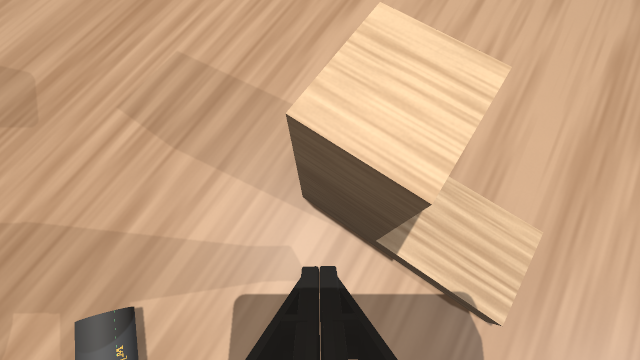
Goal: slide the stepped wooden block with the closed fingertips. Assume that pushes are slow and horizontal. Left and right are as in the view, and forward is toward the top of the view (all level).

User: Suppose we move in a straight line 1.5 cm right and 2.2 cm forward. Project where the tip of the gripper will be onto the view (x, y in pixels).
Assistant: [360, 217]

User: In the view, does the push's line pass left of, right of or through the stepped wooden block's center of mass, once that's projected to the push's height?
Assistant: Through it

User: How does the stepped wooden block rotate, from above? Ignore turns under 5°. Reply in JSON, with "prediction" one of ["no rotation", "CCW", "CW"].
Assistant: {"prediction": "no rotation"}

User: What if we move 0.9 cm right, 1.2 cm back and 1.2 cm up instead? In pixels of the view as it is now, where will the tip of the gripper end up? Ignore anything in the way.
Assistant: [350, 322]
